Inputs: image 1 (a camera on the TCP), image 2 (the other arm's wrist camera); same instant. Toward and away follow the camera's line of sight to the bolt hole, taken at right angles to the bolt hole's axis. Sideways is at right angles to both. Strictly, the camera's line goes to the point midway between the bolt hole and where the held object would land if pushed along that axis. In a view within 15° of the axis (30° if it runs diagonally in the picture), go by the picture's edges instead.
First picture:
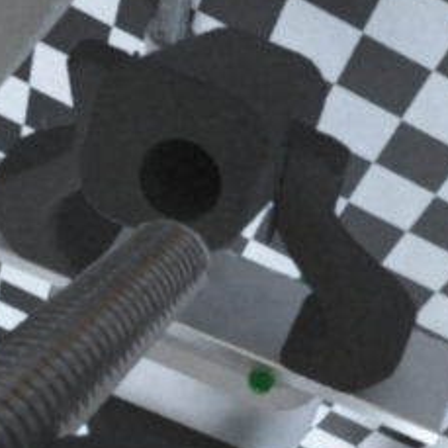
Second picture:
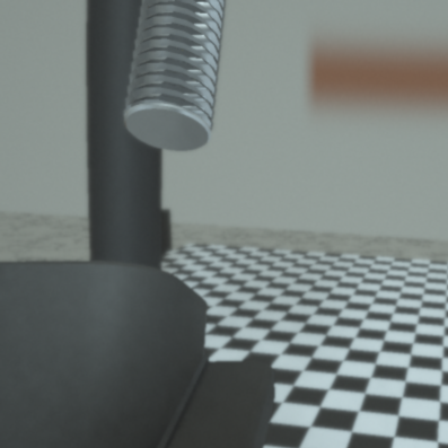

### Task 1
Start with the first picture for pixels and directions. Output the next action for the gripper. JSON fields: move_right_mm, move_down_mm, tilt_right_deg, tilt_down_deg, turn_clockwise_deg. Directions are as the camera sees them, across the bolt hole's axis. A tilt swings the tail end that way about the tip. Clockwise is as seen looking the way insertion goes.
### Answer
{"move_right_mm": -5.2, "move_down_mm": -3.9, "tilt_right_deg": -2, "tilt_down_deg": 1, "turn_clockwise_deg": 0}
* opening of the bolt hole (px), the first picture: (179, 180)
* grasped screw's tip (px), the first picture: (169, 260)
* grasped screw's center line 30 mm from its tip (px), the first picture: (40, 382)
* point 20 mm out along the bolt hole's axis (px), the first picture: (113, 231)
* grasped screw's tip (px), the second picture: (168, 131)
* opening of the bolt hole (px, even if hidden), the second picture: (103, 283)
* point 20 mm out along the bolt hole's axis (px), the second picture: (122, 122)
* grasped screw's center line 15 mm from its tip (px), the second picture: (182, 25)
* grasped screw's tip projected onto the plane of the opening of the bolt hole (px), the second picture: (153, 279)
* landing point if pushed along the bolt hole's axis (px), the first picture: (220, 211)
